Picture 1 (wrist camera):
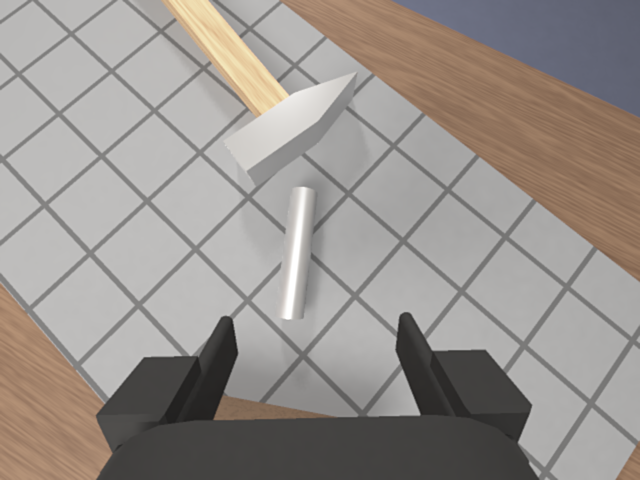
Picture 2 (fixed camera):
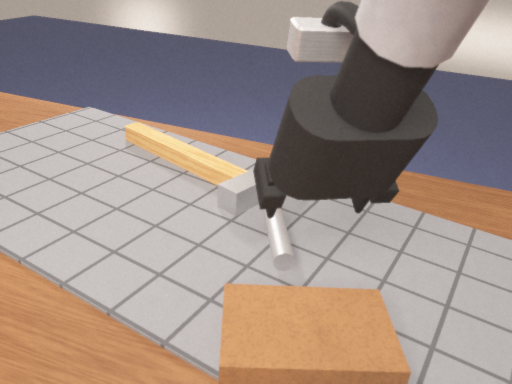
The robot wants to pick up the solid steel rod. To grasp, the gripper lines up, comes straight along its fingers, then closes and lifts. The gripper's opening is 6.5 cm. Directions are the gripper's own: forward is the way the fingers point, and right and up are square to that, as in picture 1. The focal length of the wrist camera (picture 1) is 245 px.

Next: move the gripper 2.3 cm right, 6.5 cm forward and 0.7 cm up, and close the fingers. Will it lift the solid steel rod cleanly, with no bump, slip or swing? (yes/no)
no

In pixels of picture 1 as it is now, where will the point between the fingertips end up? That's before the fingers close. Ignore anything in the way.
(351, 253)
